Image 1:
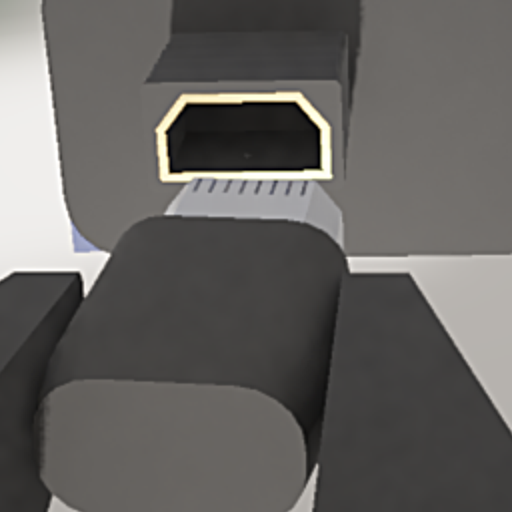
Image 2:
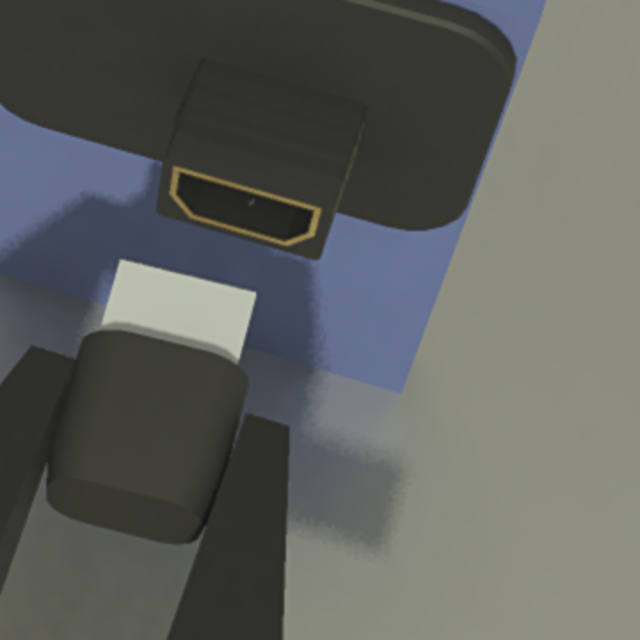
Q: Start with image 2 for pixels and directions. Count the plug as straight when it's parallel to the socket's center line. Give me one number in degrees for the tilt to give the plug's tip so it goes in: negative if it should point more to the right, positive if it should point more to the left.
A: -4°

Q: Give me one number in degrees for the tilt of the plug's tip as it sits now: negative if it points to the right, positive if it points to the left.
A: +4°

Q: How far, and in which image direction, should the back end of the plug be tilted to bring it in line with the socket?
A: 4° to the left

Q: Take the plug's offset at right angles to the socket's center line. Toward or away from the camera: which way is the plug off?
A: Toward the camera

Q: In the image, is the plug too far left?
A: Yes
